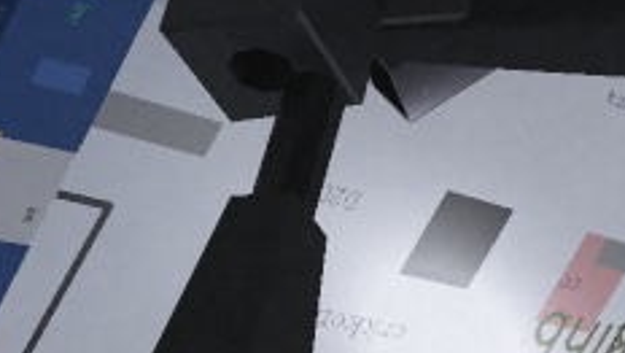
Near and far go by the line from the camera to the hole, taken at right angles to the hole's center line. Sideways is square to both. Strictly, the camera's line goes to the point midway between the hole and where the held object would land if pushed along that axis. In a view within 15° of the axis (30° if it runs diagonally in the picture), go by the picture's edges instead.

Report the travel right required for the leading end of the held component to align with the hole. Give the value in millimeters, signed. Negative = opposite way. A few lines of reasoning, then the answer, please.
Leading end at [317, 88], hole at [262, 70]
Gap along the axis ≈ 1.6 mm
Pushed straight in, it lands at [320, 75]
Its miss has a component of 57.3 px right
Scale that way ≈ 11.63 px/mm
Offset = 57.3 / 11.63 = 4.9 mm
Final answer: -4.9
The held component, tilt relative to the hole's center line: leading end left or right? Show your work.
Leading end at [317, 88]
20 mm back along its center line: [260, 283]
If it were straight, that would be at [269, 282]
The difference has a component of 9.5 px left
At about 12.9 px/mm, that's 9.5 / 12.9 = 0.7 mm
Its back end leans asin(0.7 / 20) = 2° that way, so its leading end points right
Final answer: Right
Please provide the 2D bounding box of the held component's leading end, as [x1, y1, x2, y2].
[287, 69, 347, 107]
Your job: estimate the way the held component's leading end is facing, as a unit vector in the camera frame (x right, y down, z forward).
[0.07, -0.78, 0.62]
